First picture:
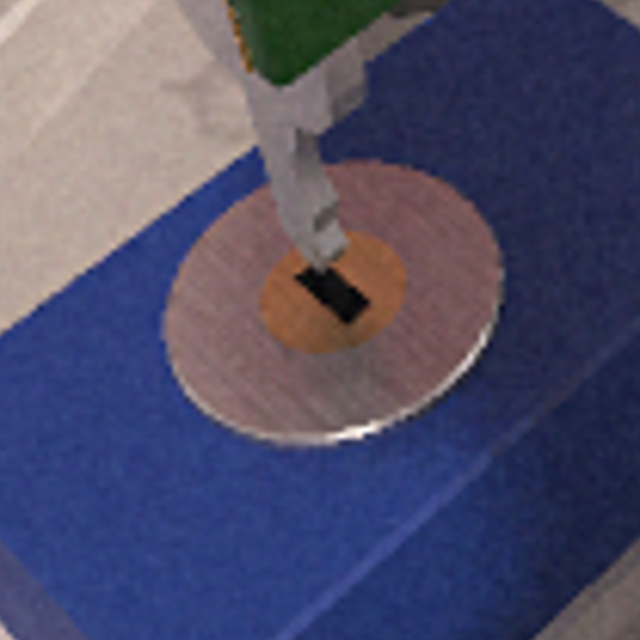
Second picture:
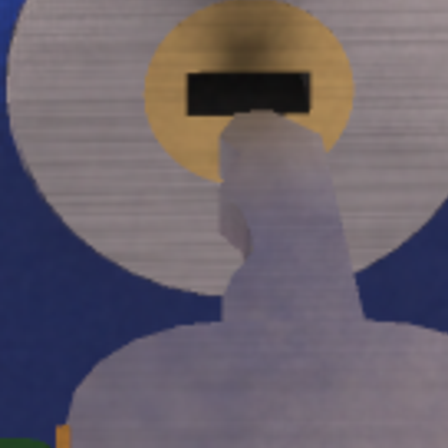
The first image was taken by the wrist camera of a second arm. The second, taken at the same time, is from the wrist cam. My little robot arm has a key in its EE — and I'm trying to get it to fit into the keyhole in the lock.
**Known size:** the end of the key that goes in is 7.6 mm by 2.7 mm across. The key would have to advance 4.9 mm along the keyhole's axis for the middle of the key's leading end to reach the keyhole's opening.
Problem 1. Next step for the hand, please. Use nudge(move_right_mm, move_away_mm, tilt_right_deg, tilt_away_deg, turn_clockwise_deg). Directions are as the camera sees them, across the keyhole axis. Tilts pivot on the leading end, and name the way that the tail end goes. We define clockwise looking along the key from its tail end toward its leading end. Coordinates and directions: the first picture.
nudge(-0.1, 0.0, 0, 0, 0)
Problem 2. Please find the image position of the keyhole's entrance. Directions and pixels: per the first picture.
(333, 291)
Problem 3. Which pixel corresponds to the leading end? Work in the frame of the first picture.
(324, 257)
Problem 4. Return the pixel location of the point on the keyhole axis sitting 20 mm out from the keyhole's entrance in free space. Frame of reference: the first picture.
(294, 148)
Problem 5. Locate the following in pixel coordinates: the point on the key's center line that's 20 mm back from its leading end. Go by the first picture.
(284, 111)
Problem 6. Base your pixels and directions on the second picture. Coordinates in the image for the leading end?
(254, 131)
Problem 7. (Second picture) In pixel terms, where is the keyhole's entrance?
(248, 93)
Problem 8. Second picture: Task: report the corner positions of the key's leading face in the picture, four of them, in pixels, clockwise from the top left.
(236, 112), (273, 111), (272, 150), (236, 151)
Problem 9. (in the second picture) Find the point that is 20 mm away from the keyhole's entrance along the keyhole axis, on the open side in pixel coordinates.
(277, 263)
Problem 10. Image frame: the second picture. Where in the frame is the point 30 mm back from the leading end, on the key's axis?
(306, 431)
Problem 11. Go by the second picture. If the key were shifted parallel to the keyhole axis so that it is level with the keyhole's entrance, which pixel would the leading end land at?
(248, 94)
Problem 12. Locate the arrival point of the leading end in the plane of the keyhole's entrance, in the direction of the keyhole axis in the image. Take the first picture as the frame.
(334, 291)
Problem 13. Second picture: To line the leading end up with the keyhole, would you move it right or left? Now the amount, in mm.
0.0 mm
